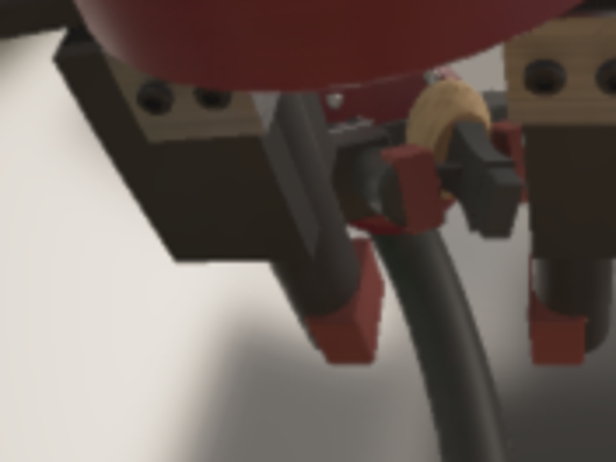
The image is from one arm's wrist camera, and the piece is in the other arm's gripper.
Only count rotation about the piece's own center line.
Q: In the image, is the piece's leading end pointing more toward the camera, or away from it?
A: toward
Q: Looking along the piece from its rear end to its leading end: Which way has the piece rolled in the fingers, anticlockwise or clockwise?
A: anticlockwise
